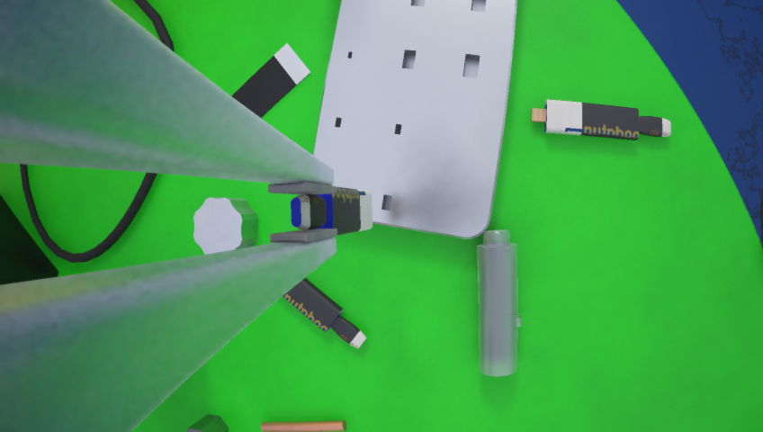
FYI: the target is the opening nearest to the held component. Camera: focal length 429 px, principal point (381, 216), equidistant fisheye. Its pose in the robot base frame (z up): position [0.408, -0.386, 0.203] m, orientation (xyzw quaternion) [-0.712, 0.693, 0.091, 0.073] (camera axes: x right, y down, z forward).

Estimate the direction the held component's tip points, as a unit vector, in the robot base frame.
[0.00, 0.00, -1.00]
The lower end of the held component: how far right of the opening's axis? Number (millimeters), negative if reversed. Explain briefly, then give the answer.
Tip at (368, 209), opening at (386, 202)
Gap along the axis ≈ 22.0 mm
Pushed straight in, it lands at (381, 209)
Its miss has a component of 5.6 px left
Scale that way ≈ 2.12 px/mm
Offset = 5.6 / 2.12 = 2.6 mm
Answer: -2.6
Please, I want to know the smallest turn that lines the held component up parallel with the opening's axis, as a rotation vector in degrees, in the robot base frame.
[0, 0, 0]
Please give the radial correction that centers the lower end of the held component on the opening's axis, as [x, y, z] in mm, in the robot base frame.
[3.2, -2.6, 0.0]
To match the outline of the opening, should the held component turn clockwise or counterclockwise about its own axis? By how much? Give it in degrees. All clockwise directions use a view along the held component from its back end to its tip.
clockwise, 11°
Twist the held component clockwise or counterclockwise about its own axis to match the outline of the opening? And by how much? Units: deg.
clockwise, 11°
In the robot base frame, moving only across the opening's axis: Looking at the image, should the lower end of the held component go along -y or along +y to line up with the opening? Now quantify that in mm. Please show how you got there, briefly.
Move right ≈ 2.7 mm, along [0.02, -1.00, 0.00]
Move down in the image ≈ -3.2 mm, along [-1.00, -0.02, 0.00]
y: 2.7 × -1.0 + -3.2 × -0.02 = -2.6 mm
Answer: -y, 2.6 mm
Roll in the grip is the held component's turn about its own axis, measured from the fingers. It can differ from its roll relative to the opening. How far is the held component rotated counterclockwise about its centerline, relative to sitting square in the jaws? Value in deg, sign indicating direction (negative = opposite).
0
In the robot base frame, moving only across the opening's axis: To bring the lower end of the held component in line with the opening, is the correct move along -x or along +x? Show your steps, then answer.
Move right ≈ 2.7 mm, along [0.02, -1.00, 0.00]
Move down in the image ≈ -3.2 mm, along [-1.00, -0.02, 0.00]
x: 2.7 × 0.02 + -3.2 × -1.0 = 3.3 mm
Answer: +x
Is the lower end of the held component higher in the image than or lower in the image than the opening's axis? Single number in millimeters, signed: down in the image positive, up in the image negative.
3.2
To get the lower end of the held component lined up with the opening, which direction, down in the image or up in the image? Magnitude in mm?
up, 3.2 mm
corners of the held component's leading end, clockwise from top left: (364, 202), (372, 202), (372, 217), (365, 217)
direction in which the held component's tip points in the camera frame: [0.23, -0.02, 0.97]
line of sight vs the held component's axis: 15°
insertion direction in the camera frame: [0.23, -0.02, 0.97]
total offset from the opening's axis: 4.1 mm
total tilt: 0°
